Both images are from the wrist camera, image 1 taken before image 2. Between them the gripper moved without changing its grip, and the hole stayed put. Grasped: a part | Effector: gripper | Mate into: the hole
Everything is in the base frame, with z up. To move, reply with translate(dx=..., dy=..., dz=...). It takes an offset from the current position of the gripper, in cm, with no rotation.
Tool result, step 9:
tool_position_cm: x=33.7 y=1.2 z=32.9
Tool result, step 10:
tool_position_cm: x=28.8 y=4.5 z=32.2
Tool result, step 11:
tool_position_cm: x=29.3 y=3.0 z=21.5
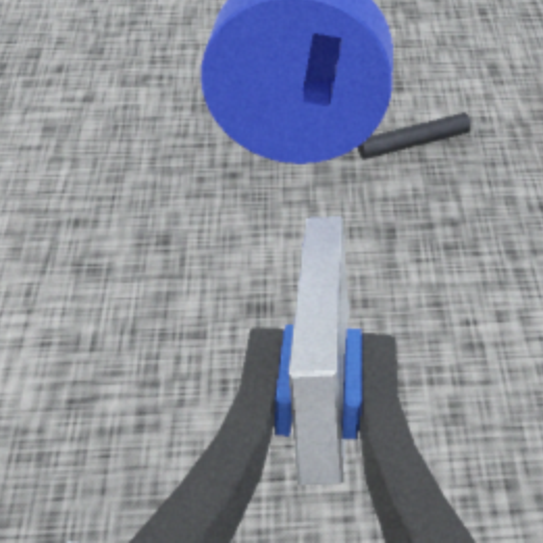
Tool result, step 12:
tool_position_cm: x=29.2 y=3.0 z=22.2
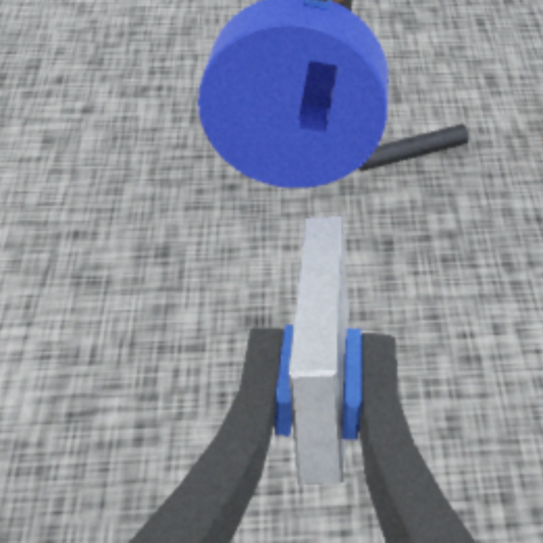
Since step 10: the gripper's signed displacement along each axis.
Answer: x=0.4 y=-1.5 z=-10.0

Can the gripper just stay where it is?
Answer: translate(dx=0.0, dy=0.0, dz=0.0)
